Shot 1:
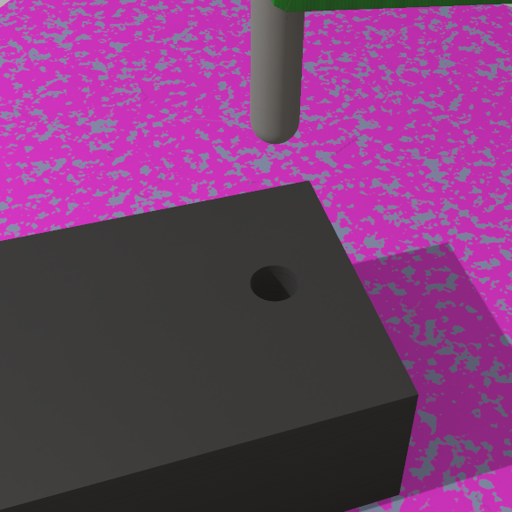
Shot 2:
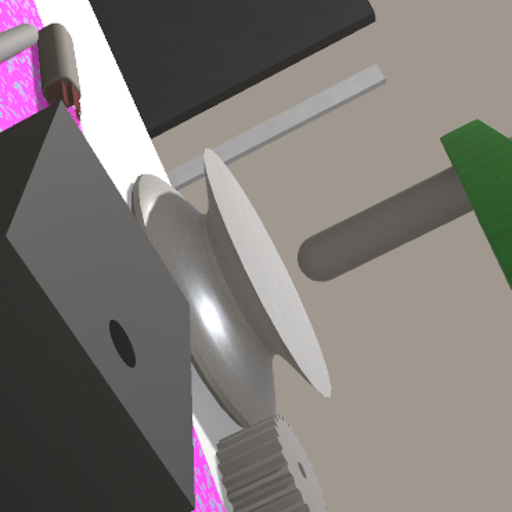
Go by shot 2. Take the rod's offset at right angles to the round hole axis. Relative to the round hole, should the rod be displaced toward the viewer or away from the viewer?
Toward the viewer
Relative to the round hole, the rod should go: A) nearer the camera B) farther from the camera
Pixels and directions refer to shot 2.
A
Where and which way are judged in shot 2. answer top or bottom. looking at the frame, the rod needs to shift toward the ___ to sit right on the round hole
top
